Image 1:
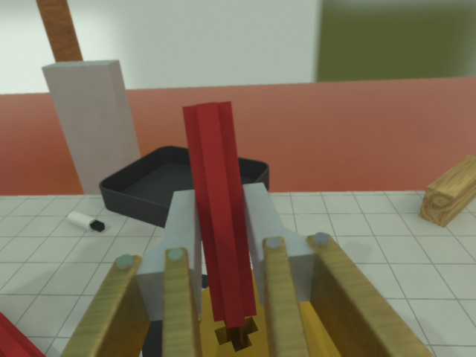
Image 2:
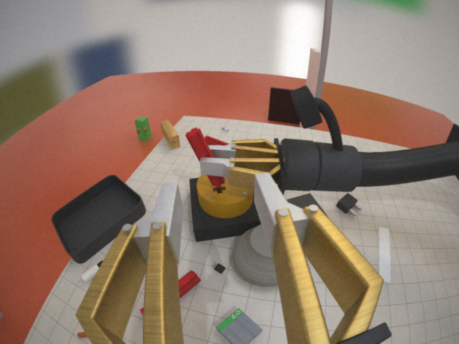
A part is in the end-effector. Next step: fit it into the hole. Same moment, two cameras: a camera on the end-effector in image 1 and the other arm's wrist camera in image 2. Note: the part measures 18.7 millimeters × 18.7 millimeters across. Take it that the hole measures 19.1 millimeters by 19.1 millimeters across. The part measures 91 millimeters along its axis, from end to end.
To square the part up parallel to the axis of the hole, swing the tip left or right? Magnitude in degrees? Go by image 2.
Left, 18.9°

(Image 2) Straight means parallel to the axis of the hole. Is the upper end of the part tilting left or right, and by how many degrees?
Left, 18.9 degrees

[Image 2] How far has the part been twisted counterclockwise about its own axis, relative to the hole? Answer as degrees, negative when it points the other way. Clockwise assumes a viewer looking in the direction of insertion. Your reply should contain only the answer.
-14.5

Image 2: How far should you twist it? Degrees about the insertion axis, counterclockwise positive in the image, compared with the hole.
+14.5
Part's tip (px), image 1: (234, 313)
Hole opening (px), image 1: (236, 330)
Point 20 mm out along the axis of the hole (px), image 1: (234, 301)
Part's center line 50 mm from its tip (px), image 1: (220, 205)
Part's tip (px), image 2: (218, 183)
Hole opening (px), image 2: (219, 188)
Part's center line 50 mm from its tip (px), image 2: (205, 157)
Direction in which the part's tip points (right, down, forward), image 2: [0.33, 0.72, 0.61]
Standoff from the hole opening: 12.0 mm
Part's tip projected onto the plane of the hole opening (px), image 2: (219, 188)
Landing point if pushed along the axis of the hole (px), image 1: (236, 330)

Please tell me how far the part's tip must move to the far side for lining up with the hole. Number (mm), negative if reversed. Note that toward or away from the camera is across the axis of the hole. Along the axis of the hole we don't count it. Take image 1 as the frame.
-0.1
